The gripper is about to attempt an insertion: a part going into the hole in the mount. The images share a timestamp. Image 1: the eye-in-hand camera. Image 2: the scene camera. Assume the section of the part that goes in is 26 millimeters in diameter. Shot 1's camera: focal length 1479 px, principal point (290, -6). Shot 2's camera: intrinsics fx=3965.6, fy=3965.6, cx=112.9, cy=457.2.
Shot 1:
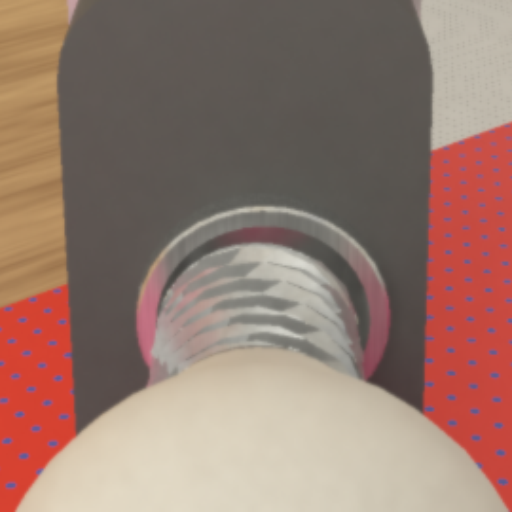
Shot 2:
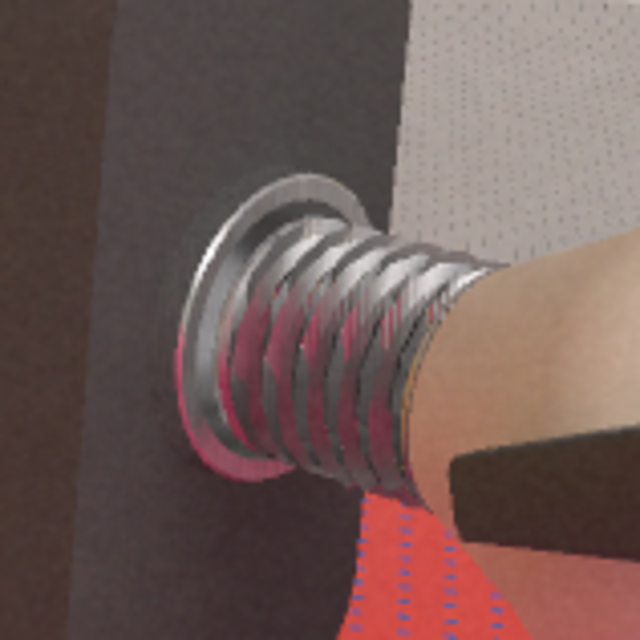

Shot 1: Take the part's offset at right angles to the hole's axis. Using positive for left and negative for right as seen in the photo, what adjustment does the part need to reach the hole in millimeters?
-0.9 mm
